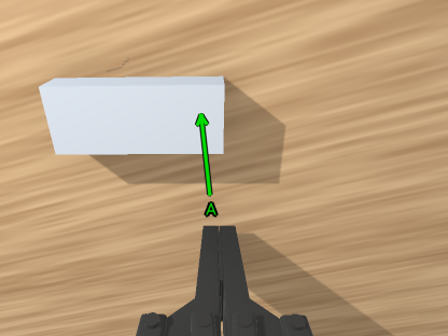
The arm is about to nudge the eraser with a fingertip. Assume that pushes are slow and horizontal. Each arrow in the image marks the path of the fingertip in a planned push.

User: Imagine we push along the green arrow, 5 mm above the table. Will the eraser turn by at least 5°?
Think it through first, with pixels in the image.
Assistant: The push goes from [209, 194] to [201, 115].
In the image, it goes mostly up.
The center of mass is at [138, 115].
The push's line passes right of the center of mass.
Pushing up, right of the center of mass, turns it counterclockwise.
Answer: Yes.
